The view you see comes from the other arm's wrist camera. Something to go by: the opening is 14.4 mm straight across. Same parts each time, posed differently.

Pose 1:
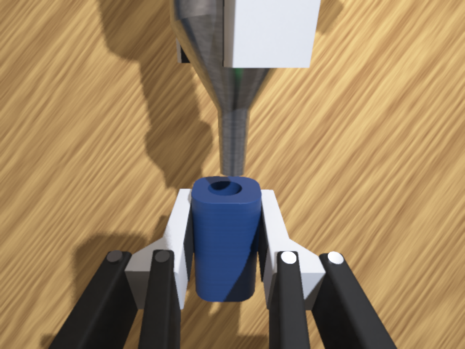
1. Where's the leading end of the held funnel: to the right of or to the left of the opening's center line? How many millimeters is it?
3 mm right
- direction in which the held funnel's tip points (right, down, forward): [-0.02, 0.95, 0.31]

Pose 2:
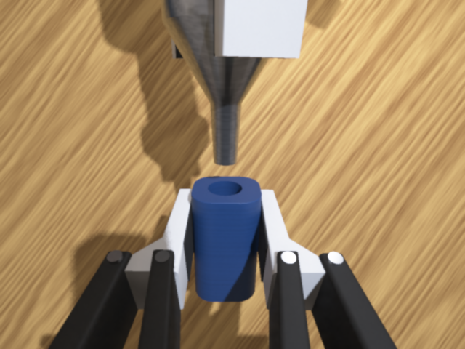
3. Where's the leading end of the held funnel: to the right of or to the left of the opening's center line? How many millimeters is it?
0 mm
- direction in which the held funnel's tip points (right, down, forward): [-0.02, 0.92, 0.39]

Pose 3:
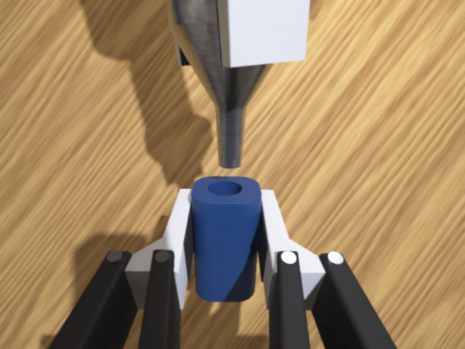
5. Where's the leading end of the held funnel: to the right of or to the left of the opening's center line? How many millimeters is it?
2 mm right
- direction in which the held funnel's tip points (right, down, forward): [-0.01, 0.92, 0.40]

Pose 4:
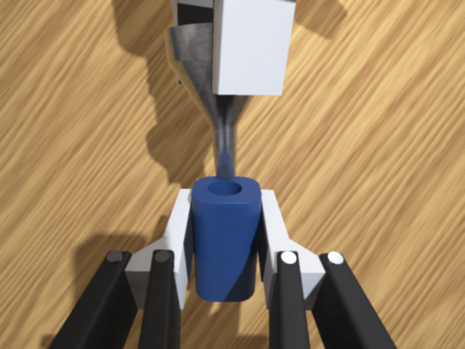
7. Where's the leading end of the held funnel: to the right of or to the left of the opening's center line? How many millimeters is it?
0 mm
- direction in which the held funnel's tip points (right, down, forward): [0.03, 0.92, 0.38]
